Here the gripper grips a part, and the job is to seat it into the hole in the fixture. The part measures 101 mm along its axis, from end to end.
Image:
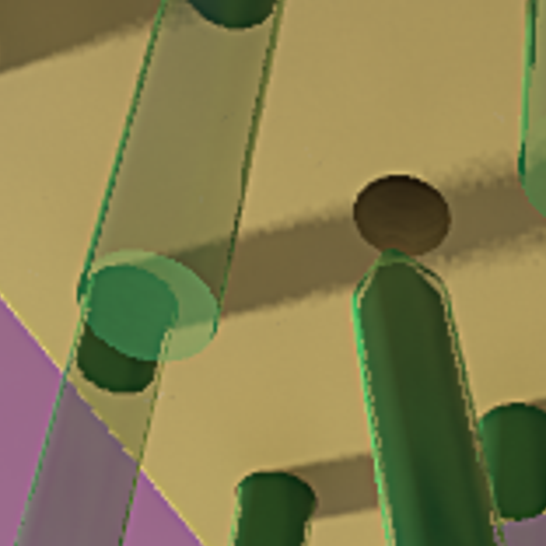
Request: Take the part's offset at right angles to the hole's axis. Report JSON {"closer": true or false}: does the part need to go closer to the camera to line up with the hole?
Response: {"closer": false}

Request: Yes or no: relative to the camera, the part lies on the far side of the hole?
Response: No

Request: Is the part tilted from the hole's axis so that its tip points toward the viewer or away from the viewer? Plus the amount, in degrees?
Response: away, 8 degrees

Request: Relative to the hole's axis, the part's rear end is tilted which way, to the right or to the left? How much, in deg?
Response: right, 9 degrees

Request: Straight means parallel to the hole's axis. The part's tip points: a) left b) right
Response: a
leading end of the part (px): (391, 258)
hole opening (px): (402, 216)
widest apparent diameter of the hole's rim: 98 px
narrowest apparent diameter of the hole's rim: 81 px
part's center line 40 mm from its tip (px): (436, 494)
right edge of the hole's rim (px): (450, 224)
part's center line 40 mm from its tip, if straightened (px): (359, 534)
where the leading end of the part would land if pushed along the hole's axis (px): (397, 209)
